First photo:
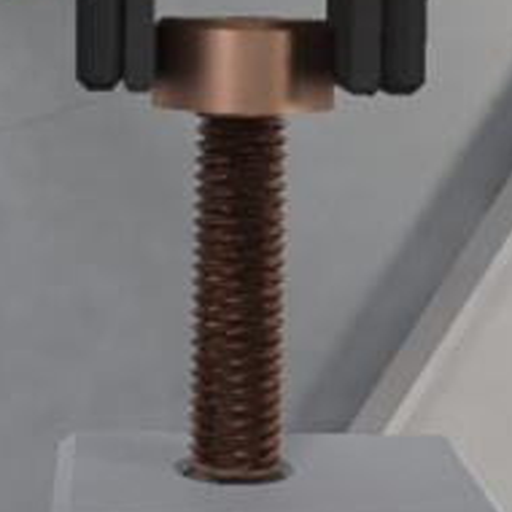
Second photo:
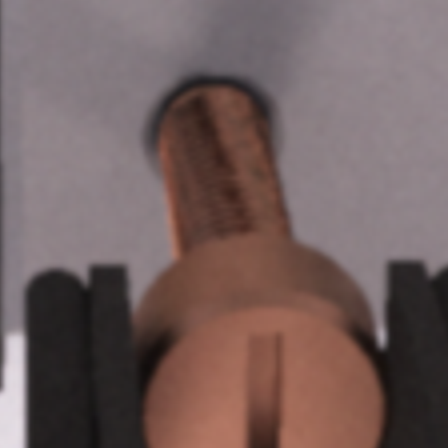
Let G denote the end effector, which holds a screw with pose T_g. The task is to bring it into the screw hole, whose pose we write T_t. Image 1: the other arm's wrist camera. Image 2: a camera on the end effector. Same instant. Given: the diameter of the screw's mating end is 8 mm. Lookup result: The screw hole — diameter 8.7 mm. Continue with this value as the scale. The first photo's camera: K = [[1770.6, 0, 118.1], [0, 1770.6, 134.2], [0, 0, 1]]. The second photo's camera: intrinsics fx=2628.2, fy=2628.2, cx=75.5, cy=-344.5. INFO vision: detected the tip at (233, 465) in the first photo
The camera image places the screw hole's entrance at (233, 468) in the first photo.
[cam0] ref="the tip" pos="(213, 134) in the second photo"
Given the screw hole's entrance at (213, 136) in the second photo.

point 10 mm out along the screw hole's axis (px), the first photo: (236, 351)
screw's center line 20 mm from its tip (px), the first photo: (239, 231)
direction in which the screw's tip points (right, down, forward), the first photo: [-0.02, 1.00, 0.09]
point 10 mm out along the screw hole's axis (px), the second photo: (224, 199)
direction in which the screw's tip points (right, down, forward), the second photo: [-0.02, -0.25, 0.97]
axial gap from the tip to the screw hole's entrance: 0 mm
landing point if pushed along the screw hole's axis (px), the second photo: (213, 133)
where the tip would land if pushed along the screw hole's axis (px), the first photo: (233, 467)
